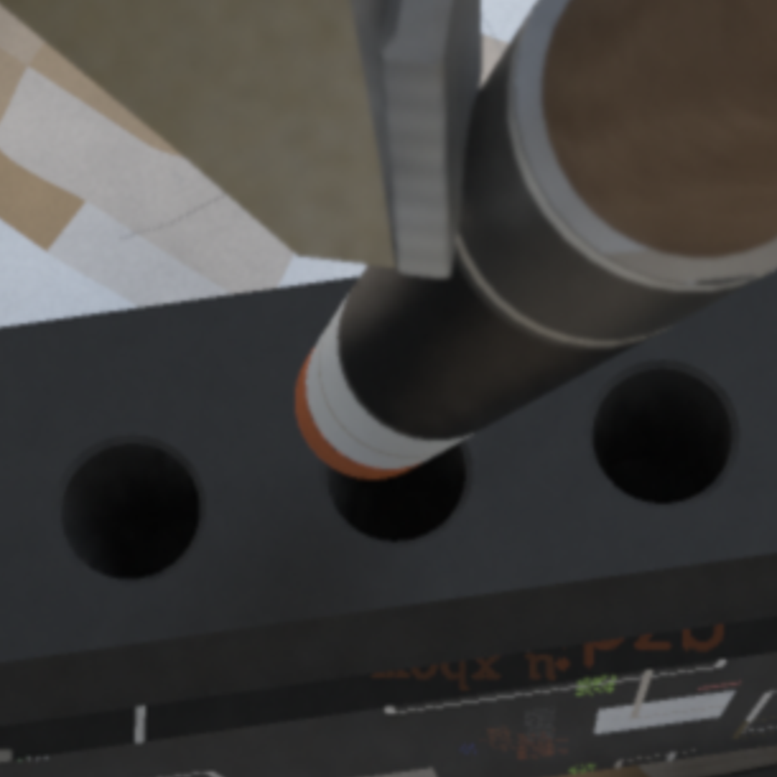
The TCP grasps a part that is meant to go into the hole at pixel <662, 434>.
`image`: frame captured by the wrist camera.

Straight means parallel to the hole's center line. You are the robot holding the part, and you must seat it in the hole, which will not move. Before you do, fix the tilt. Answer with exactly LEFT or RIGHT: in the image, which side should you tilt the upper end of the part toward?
LEFT
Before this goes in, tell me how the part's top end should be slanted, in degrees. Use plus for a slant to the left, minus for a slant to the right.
+11°
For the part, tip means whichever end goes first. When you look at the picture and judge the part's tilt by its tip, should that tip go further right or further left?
The tip should go further right.
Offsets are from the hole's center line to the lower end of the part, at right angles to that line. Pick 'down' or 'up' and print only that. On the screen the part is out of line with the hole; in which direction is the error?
down
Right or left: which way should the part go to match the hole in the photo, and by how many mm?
Right, 24.6 mm
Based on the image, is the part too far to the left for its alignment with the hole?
Yes
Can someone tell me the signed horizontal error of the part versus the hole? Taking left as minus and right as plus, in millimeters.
-24.6 mm
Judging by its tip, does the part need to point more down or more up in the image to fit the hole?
down
